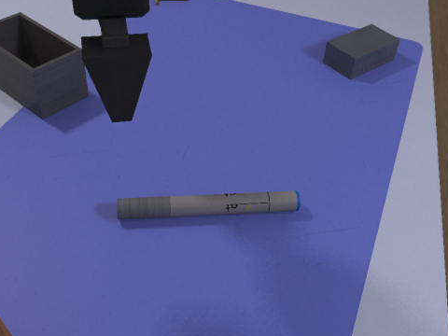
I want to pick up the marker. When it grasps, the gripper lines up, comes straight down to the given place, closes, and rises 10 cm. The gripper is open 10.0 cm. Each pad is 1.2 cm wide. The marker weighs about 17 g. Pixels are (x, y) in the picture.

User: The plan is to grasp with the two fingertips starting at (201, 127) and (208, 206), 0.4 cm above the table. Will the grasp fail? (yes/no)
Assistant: yes
